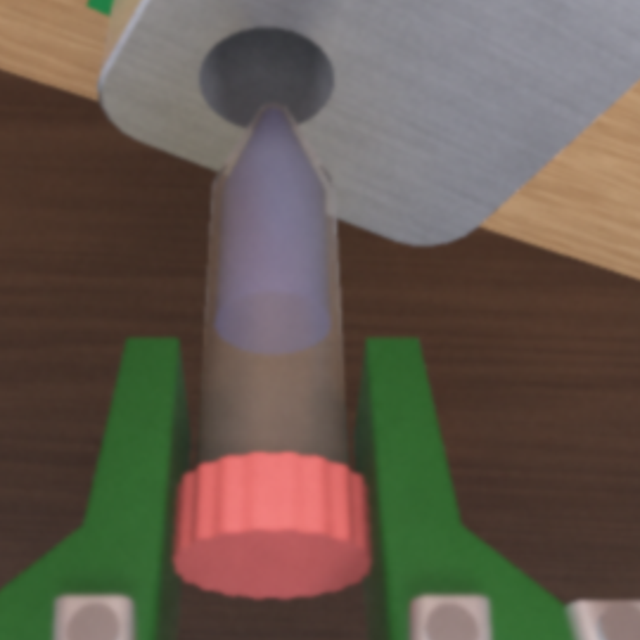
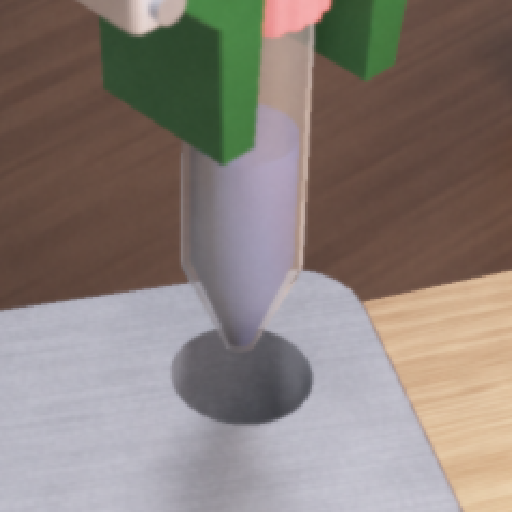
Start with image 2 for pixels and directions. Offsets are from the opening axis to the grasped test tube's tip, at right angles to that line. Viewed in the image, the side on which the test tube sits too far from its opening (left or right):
Left
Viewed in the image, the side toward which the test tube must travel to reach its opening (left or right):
Right
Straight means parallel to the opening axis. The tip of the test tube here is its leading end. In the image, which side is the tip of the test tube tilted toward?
Right
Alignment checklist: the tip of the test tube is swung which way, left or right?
right
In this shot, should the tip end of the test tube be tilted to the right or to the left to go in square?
It should be tilted to the left.
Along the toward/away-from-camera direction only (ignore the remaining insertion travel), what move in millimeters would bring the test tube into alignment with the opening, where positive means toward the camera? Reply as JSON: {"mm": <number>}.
{"mm": -0.8}
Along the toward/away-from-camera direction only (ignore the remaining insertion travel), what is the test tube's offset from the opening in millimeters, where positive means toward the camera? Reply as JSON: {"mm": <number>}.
{"mm": 0.8}
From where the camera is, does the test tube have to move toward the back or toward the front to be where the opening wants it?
back
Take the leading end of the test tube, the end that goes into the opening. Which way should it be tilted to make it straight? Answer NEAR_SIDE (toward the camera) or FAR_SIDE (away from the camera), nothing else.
FAR_SIDE
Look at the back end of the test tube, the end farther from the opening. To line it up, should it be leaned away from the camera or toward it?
Toward it
